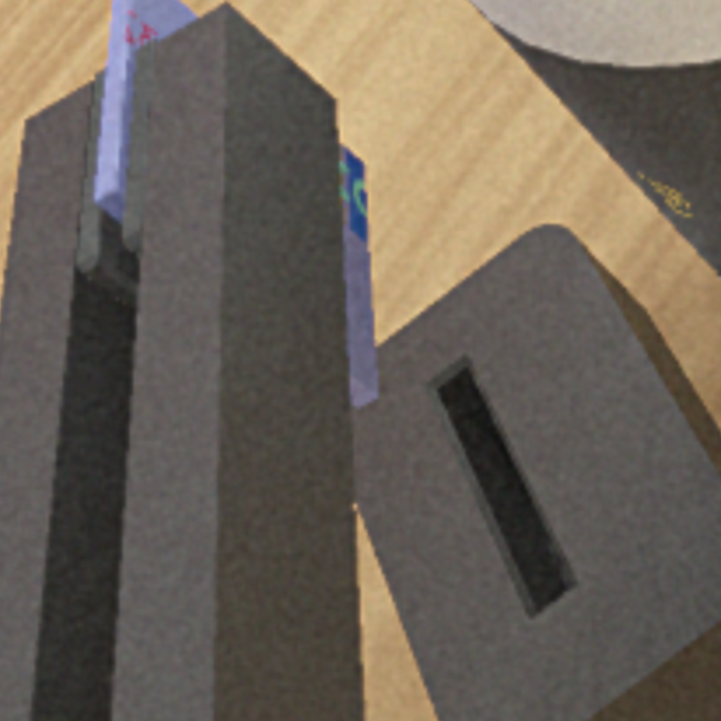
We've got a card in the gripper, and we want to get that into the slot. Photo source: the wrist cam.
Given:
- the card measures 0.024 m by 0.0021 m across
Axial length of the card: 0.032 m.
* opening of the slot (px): [496, 477]
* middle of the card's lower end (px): [362, 279]
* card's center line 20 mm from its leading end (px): [212, 154]
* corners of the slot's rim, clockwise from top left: [432, 386], [463, 361], [569, 582], [533, 609]
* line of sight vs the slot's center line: 40°
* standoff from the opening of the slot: 28 mm
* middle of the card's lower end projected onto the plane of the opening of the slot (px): [529, 432]
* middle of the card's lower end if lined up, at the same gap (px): [325, 326]
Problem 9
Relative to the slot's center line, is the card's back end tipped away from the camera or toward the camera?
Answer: away
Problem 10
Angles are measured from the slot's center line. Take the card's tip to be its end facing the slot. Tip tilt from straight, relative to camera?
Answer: 3° toward the camera.
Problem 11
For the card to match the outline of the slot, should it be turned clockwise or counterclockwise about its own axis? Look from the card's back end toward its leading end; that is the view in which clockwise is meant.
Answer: counterclockwise
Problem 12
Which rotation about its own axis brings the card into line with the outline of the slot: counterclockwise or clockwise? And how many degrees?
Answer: counterclockwise, 17°
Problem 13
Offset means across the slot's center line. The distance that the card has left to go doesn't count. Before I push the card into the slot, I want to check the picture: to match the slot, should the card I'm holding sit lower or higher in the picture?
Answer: lower
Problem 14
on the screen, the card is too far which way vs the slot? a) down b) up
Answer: b
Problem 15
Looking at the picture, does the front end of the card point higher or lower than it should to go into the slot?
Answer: higher
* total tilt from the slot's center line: 4°
